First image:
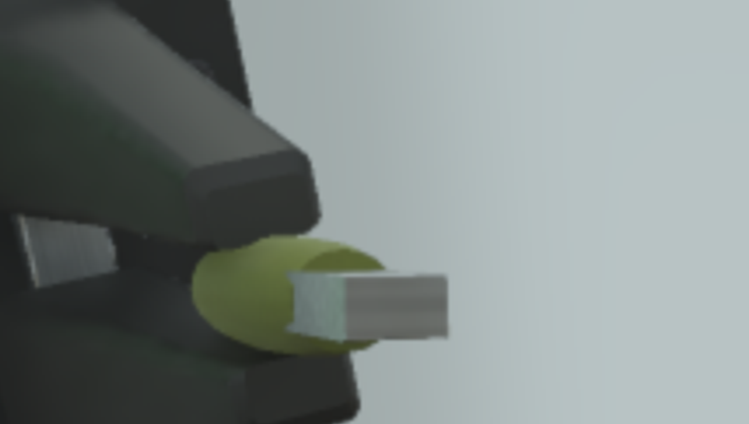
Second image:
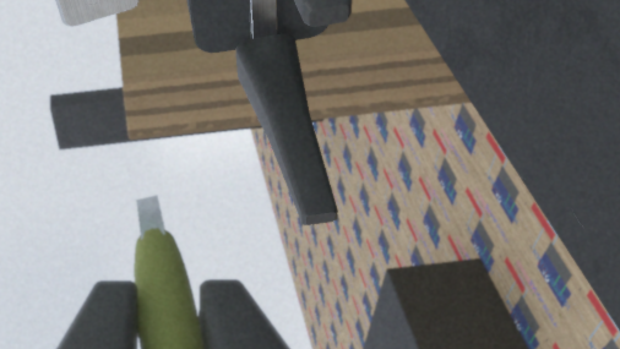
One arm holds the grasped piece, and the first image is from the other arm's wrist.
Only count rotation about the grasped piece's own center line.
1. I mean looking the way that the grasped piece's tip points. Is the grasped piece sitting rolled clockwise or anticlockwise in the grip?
Anticlockwise
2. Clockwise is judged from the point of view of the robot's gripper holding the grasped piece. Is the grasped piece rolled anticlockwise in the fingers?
Yes
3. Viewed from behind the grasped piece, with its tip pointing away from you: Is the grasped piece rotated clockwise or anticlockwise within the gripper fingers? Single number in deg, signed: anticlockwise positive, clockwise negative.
11
